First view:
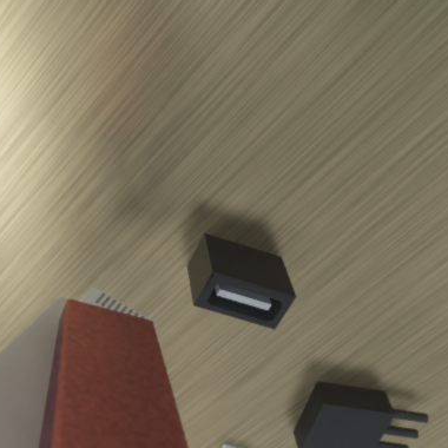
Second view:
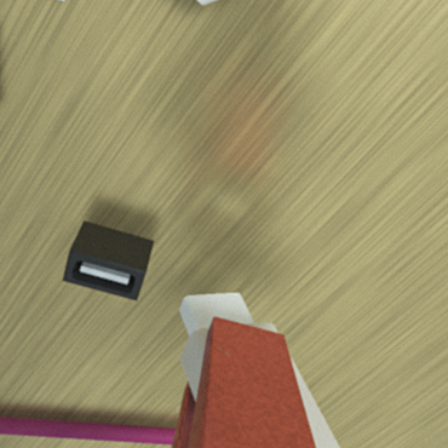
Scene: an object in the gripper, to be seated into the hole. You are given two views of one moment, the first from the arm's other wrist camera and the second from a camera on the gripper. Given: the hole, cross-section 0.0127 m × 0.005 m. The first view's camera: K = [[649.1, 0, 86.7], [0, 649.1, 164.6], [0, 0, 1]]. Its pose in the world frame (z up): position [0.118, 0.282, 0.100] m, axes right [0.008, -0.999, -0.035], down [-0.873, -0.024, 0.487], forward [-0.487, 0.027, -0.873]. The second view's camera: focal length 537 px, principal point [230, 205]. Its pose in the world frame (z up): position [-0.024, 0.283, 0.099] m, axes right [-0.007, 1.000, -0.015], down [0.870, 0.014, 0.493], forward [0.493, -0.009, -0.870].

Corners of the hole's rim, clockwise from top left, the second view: [75, 259], [137, 276], [131, 294], [70, 278]
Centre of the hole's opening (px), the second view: [103, 277]
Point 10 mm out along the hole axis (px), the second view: [92, 310]
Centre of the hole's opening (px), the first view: [244, 303]
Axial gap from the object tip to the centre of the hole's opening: 5.3 mm
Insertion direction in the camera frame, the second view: [0.01, -0.49, 0.87]
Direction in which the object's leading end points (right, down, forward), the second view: [-0.36, -0.63, 0.69]
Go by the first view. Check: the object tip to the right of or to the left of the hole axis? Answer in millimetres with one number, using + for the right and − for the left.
-21.2
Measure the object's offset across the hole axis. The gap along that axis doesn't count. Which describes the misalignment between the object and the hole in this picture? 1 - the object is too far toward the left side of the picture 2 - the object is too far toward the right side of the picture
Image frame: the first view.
1
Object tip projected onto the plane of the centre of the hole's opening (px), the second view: [211, 284]
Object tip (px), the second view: [209, 301]
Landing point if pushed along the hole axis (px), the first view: [119, 293]
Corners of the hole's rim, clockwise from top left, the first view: [217, 282], [284, 302], [271, 322], [205, 303]
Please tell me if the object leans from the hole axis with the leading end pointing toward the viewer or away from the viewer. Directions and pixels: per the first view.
Away
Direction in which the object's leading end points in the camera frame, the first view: [0.41, -0.25, 0.88]
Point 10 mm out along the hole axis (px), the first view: [256, 344]
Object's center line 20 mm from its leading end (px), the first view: [67, 379]
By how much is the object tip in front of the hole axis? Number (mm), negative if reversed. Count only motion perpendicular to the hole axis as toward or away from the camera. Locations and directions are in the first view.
+5.4
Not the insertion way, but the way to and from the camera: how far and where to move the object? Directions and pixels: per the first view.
5.4 mm farther from the camera
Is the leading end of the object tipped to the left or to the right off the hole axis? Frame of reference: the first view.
Right
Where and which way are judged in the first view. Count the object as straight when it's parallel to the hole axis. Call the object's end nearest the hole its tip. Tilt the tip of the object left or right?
Left
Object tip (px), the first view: [120, 314]
